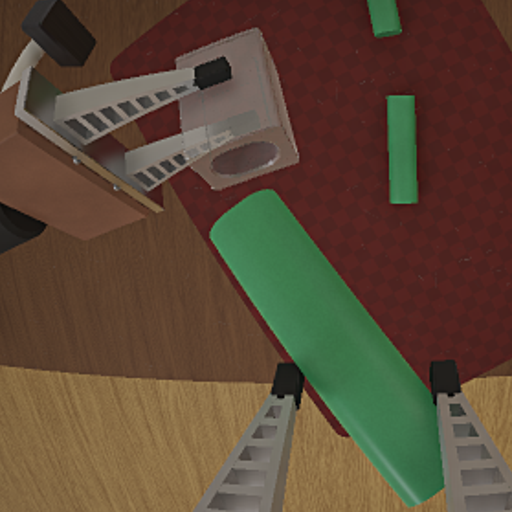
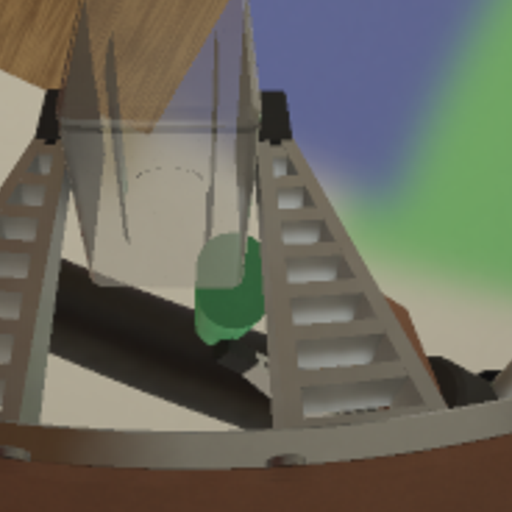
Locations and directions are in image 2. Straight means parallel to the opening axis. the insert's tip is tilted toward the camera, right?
yes
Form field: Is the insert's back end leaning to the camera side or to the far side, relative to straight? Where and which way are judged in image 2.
The back end leans 21° to the far side.
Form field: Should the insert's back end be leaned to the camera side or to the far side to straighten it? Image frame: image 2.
The back end should be leaned 21° to the camera side.
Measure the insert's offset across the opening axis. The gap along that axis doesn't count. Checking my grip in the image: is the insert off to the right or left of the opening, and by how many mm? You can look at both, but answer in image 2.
Right, 17.5 mm
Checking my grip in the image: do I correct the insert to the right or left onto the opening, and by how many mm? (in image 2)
Left, 17.5 mm
